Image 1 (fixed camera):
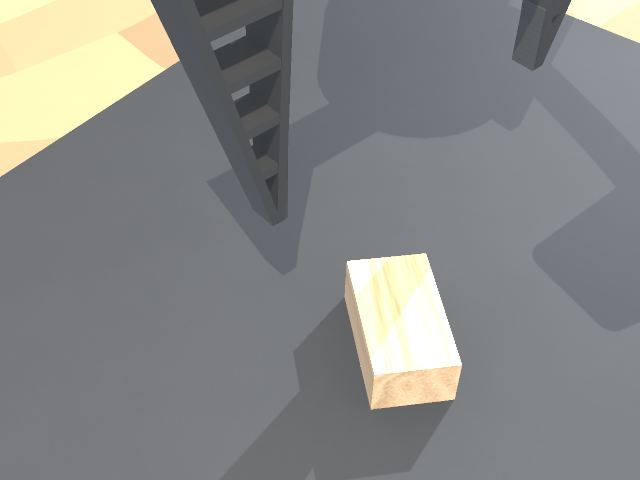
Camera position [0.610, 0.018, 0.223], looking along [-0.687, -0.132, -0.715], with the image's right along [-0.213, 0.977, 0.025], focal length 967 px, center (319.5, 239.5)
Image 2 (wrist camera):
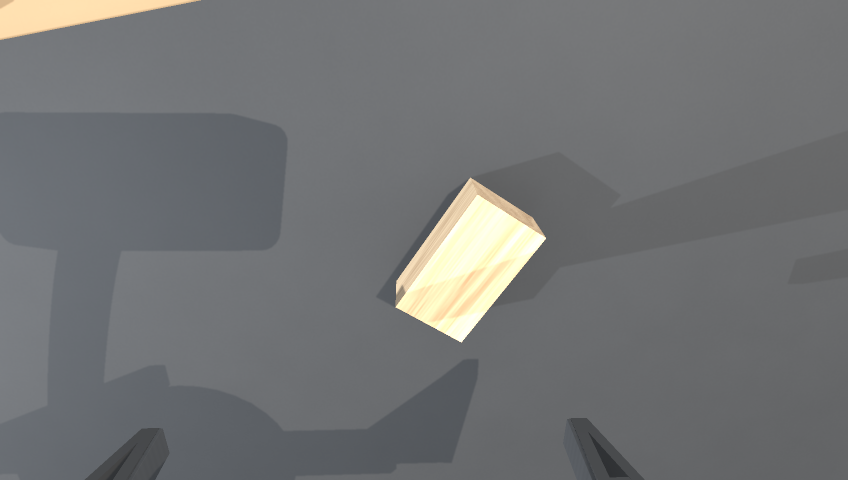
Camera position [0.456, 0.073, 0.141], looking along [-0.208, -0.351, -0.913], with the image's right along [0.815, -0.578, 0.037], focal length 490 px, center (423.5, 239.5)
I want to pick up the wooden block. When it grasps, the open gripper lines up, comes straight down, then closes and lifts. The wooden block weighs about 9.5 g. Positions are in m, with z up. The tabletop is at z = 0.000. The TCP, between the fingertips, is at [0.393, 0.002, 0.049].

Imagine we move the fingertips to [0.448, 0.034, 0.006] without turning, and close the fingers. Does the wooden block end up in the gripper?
No
